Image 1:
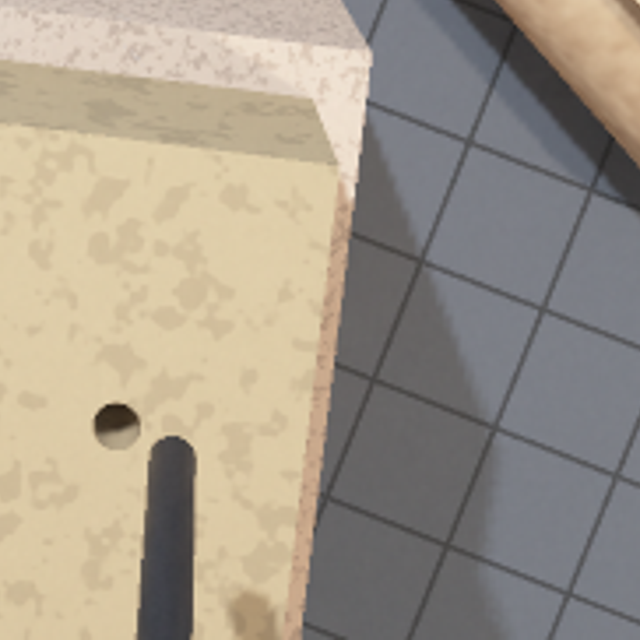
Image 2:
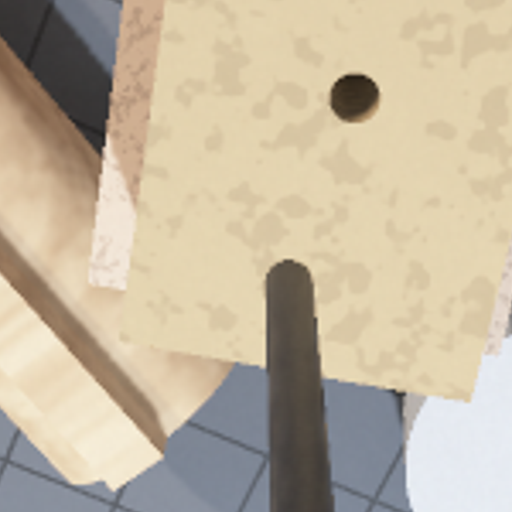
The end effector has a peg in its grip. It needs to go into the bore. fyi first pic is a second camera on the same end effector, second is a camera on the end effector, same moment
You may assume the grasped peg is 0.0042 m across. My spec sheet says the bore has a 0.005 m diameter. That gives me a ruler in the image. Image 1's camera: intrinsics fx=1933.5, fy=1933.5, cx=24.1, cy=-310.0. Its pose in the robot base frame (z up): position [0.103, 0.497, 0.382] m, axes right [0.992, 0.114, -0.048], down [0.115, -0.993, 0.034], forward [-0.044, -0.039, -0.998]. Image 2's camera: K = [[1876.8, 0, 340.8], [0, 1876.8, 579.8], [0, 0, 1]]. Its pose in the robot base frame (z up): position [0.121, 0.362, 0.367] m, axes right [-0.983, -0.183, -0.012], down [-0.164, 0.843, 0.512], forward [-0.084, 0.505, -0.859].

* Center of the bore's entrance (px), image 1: (116, 426)
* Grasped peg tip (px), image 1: (172, 458)
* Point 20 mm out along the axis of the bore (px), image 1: (116, 515)
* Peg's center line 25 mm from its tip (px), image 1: (165, 620)
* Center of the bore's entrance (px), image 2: (354, 98)
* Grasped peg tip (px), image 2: (289, 283)
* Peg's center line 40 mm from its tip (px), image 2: (300, 466)
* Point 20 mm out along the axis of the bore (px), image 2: (353, 164)
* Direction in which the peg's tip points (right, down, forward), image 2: [-0.04, -0.46, 0.89]
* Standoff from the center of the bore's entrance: 27.3 mm
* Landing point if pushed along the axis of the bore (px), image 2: (298, 180)
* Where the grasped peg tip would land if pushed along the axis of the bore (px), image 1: (165, 344)
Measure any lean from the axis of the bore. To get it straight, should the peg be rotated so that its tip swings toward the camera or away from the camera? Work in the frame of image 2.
Toward the camera
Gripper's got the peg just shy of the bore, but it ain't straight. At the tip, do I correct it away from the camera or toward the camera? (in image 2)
Toward
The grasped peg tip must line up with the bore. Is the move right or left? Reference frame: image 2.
Right
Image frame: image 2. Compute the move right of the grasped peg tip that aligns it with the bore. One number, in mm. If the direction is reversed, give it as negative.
5.0
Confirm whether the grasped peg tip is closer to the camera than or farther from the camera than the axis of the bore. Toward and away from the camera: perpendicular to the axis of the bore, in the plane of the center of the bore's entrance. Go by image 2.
Farther
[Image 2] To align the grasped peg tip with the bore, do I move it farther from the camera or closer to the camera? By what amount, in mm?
Closer, 8.7 mm
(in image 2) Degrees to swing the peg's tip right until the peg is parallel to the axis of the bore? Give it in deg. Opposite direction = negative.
3
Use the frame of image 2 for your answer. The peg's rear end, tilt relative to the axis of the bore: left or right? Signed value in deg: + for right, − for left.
3
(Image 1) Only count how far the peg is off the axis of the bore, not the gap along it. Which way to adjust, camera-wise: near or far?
Far.
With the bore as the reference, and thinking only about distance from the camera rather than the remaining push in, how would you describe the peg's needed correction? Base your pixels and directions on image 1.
Further from the camera
